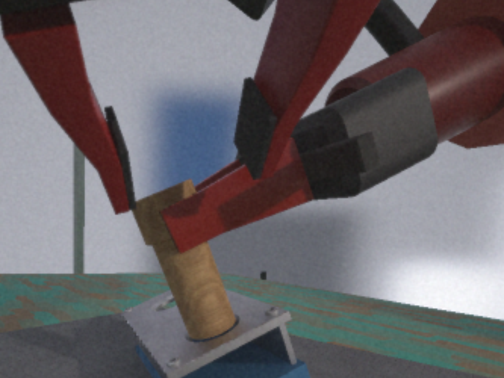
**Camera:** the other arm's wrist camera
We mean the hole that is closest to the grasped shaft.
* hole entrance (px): [212, 326]
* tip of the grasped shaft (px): [211, 326]
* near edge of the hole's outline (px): [215, 336]
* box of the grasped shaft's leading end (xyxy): [189, 314, 235, 339]
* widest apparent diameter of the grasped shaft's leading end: 49 px
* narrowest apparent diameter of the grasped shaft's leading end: 19 px
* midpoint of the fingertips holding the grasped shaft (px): [162, 230]
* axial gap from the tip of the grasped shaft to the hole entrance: 0.2 mm
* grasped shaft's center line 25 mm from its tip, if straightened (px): [194, 280]

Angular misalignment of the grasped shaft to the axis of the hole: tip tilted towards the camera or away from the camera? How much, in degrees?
0.1° towards

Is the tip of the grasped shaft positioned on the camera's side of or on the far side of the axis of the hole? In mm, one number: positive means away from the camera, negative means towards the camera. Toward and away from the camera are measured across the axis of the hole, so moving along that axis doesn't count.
0.1
